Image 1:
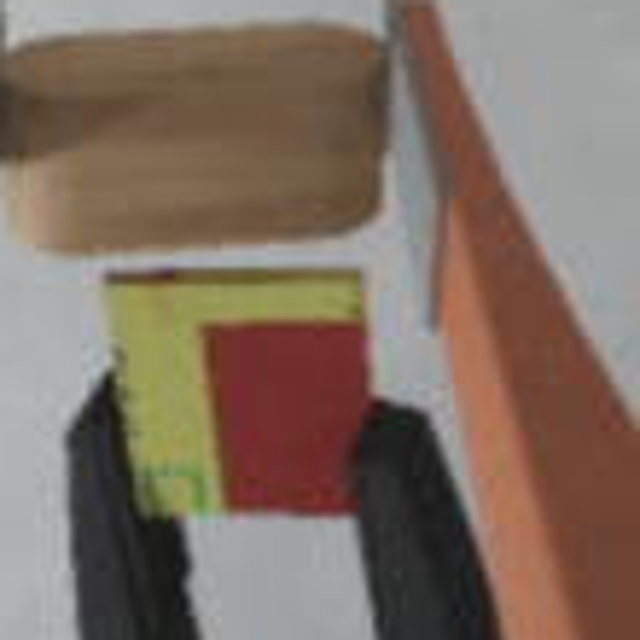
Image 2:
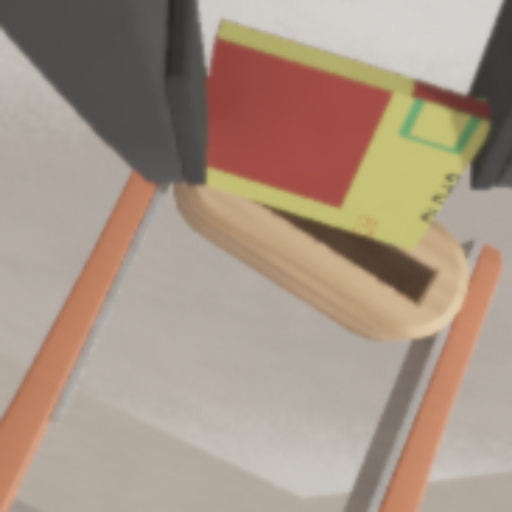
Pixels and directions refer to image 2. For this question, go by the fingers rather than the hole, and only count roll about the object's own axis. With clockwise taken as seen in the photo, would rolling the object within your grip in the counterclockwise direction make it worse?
No
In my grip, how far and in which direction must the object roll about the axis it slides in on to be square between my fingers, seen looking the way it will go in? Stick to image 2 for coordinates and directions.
15.3° counterclockwise
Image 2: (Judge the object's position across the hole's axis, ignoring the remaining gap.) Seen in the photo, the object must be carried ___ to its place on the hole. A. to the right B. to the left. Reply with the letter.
A
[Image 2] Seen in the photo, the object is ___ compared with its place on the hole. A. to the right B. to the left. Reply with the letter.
B
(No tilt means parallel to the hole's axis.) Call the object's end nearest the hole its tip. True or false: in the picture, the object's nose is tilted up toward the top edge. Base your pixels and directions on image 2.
False
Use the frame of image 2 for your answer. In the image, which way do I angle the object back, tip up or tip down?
Tip up
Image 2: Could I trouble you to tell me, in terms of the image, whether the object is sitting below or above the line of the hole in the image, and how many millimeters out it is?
Above, 1.0 mm
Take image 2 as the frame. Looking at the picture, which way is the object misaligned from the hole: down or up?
Up
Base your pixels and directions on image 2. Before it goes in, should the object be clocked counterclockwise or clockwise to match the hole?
clockwise
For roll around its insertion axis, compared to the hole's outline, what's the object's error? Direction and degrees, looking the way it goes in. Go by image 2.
Counterclockwise 13.9°
